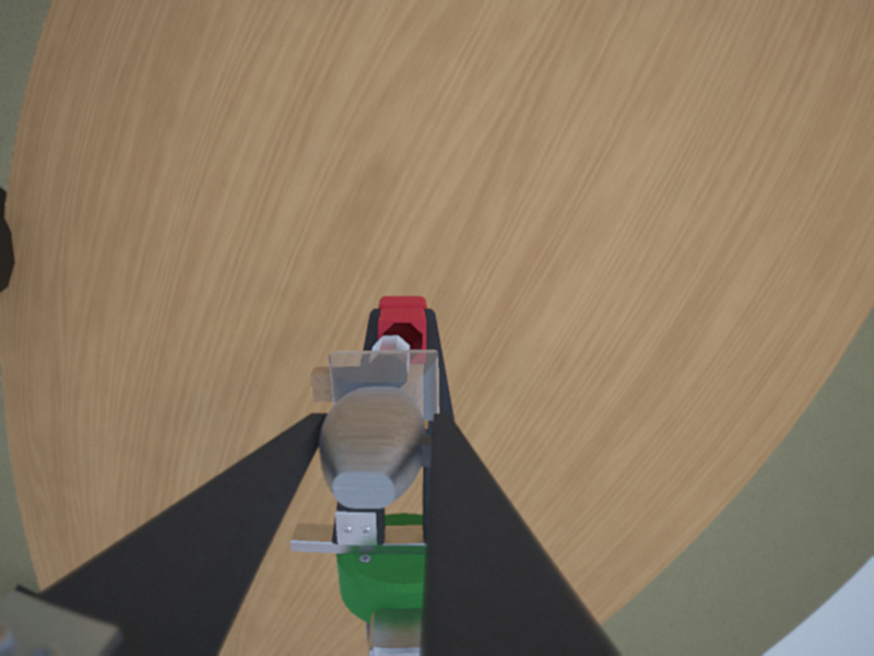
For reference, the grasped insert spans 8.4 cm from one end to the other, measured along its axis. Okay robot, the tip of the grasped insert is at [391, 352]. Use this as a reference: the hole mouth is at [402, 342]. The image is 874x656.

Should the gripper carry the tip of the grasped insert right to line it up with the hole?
Yes
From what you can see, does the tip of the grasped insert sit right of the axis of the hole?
No
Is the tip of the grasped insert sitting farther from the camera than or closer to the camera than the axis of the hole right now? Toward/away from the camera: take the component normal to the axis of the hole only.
Farther
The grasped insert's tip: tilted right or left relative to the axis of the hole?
Right
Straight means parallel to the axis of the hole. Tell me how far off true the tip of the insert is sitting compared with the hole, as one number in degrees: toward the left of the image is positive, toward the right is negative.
-2.5°
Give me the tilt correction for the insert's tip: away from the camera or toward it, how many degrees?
Away from the camera, 1.6°
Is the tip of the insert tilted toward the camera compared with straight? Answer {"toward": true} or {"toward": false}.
{"toward": true}
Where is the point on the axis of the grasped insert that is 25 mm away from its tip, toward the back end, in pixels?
[386, 379]
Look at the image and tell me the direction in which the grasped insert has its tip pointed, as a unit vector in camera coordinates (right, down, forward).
[-0.02, -0.29, 0.96]
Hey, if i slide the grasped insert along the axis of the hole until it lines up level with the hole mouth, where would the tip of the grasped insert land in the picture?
[391, 350]
